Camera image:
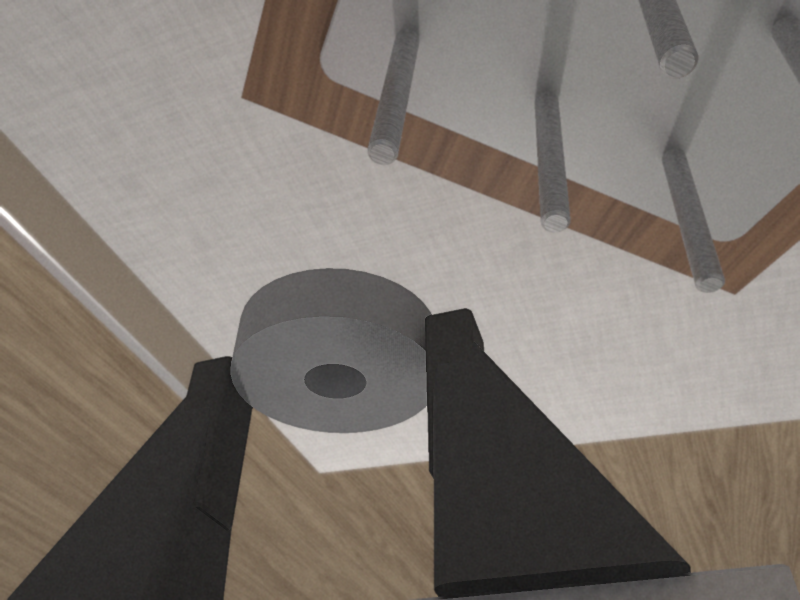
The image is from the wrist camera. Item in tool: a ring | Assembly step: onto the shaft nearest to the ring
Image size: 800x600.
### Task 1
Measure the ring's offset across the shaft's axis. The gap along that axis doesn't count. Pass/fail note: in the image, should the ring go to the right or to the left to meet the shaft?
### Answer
To the right

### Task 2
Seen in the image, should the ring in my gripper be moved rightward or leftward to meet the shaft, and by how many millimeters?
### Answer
Rightward, 0.7 mm

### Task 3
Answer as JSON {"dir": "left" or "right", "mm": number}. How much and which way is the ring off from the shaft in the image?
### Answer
{"dir": "left", "mm": 0.7}

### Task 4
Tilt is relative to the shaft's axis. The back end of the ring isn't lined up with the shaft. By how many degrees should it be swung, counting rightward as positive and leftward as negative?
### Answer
-6.3°

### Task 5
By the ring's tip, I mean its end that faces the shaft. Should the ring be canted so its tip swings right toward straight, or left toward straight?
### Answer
Right
